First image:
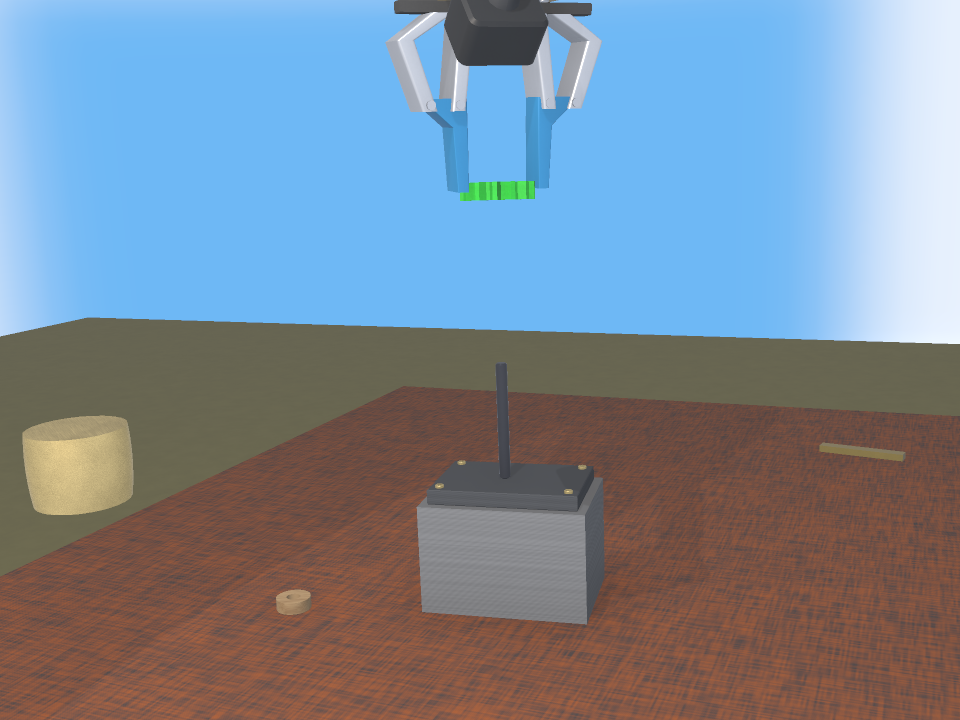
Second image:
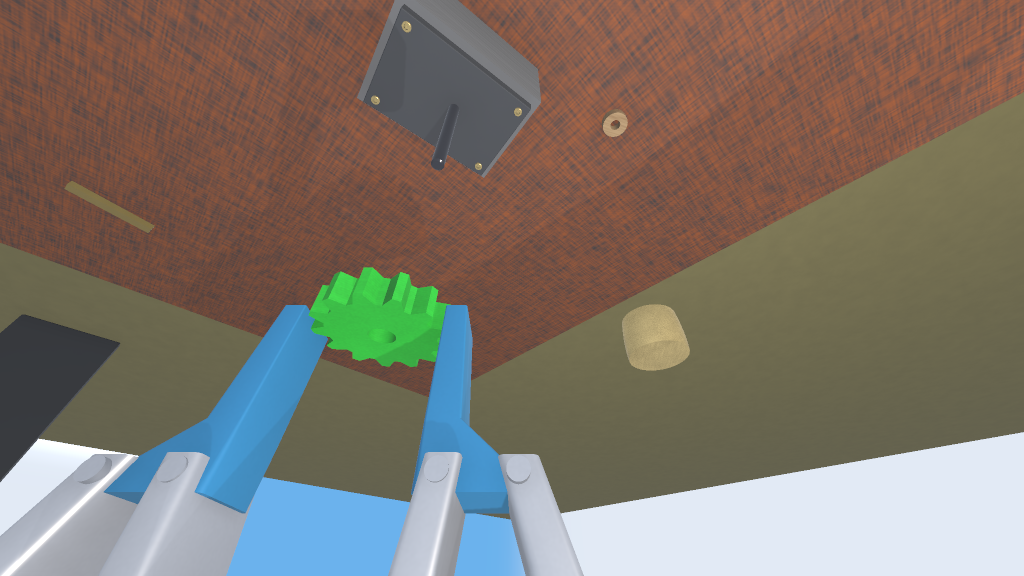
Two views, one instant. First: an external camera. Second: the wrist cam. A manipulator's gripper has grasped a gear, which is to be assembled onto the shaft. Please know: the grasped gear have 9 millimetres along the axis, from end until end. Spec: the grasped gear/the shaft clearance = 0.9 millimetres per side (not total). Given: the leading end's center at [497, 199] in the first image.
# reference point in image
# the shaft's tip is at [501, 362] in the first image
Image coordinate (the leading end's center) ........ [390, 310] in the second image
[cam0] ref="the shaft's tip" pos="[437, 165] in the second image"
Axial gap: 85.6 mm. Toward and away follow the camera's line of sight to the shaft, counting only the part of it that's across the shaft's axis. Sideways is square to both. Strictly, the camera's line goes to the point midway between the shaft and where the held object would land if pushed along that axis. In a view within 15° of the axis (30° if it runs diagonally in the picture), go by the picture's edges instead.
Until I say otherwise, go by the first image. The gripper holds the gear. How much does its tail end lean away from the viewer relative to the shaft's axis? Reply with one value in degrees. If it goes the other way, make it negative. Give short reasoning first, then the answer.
If it were straight, the gear would be seen about 87° from end-on
It's seen about 90° from end-on
Its tail end leans 90 - 87 = 3° away from the viewer, so its leading end points toward the viewer
Answer: 3

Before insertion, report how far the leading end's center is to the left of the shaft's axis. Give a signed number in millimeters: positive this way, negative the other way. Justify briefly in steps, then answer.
Leading end at [497, 199], shaft at [501, 362]
Gap along the axis ≈ 85.6 mm
Pushed straight on, it lands at [503, 362]
Its miss has a component of 2.2 px to the right
Scale that way ≈ 1.88 px/mm
Offset = 2.2 / 1.88 = 1.2 mm
Answer: -1.2

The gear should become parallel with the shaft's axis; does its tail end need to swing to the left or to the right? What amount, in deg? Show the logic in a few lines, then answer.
Leading end at [497, 199]
10 mm back along its center line: [497, 180]
If it were straight, that would be at [497, 180]
The difference has a component of 0.1 px to the right
At about 1.95 px/mm, that's 0.1 / 1.95 = 0.1 mm
Its tail end leans asin(0.1 / 10) = 1° that way, so its leading end points to the left
Answer: Left, 1°
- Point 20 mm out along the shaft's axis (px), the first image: [499, 325]
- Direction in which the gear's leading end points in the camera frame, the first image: [0.03, 0.99, 0.15]
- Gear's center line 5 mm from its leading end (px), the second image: [385, 324]
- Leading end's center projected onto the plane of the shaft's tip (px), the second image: [435, 163]

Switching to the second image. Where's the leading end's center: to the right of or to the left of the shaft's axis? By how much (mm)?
Left, 1.2 mm

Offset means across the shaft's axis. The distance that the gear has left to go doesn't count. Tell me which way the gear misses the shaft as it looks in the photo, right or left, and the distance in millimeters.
Left, 1.2 millimeters

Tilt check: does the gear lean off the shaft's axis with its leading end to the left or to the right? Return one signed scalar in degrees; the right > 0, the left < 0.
0
